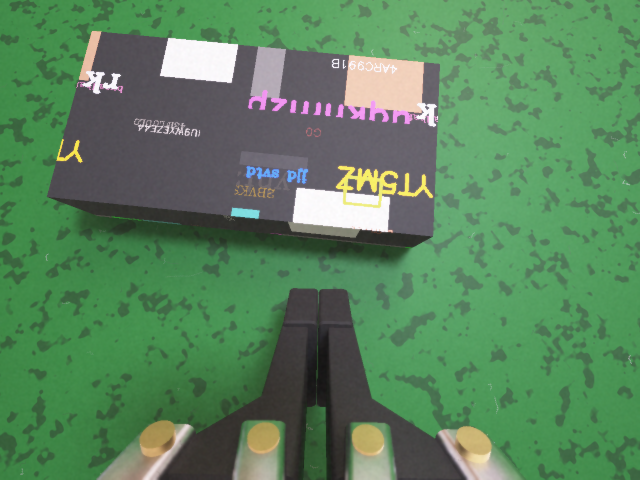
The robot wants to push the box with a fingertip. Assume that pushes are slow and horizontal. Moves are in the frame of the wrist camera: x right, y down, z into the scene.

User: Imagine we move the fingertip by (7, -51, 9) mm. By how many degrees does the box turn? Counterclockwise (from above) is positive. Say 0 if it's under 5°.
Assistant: 24

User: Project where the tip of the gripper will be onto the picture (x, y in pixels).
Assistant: (338, 168)

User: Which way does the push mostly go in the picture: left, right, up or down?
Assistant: up

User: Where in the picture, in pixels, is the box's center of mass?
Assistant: (258, 144)

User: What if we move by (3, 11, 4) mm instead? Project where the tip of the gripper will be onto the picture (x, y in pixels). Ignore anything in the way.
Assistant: (328, 358)
